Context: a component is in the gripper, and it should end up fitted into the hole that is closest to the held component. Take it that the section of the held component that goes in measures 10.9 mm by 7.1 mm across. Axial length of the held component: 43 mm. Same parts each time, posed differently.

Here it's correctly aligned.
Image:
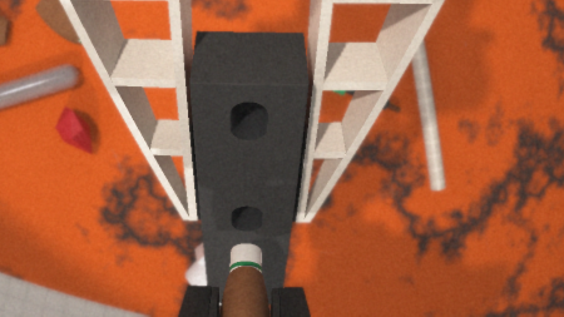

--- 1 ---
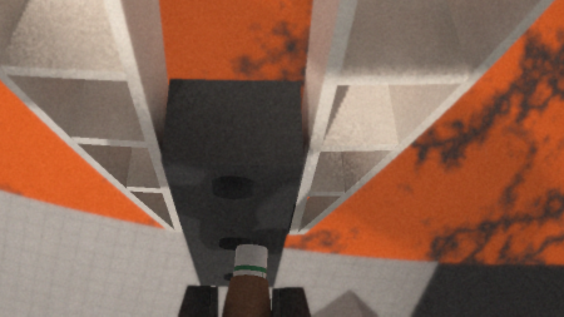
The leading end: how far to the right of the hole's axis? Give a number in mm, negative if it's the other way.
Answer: 3.8
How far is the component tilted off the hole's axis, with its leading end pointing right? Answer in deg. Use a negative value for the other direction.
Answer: 3
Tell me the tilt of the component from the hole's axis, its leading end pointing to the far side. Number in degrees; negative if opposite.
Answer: -2
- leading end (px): x=251, y=249
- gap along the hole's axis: 1.3 mm

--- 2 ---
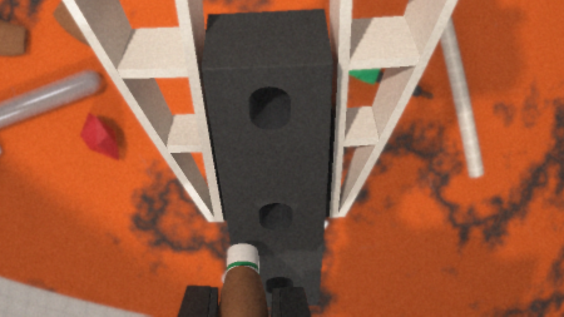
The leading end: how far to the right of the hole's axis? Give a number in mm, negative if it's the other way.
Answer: -7.5
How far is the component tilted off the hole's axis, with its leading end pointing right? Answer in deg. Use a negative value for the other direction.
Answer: -2
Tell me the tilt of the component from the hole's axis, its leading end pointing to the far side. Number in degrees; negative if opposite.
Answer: 1
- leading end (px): x=243, y=254
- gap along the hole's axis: 4.5 mm

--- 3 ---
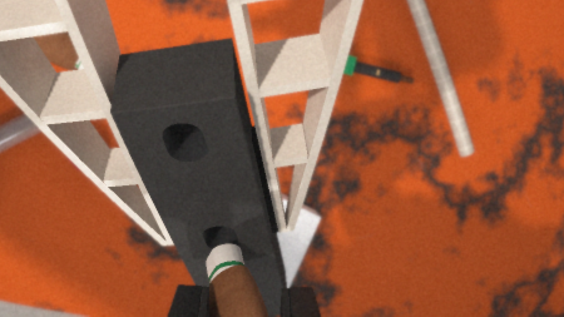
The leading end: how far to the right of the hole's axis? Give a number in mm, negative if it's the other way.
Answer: 0.3
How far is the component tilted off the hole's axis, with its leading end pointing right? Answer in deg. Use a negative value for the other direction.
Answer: -8
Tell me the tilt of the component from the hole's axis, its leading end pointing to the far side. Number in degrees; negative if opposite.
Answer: 1
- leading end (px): x=222, y=255
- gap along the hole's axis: 2.2 mm

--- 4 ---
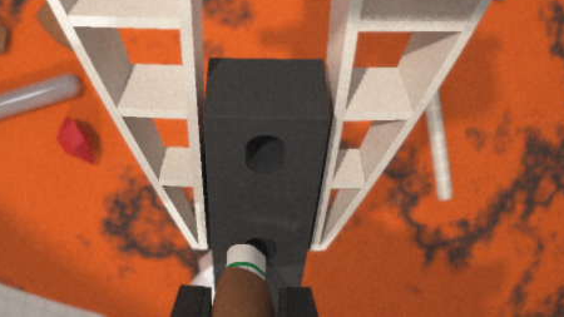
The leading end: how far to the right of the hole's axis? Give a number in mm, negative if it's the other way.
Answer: -3.1
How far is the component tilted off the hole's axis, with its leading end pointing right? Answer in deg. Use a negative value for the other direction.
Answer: 0
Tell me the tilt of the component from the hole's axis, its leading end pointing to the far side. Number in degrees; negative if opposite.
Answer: 0
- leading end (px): x=246, y=254
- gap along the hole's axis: 0.9 mm
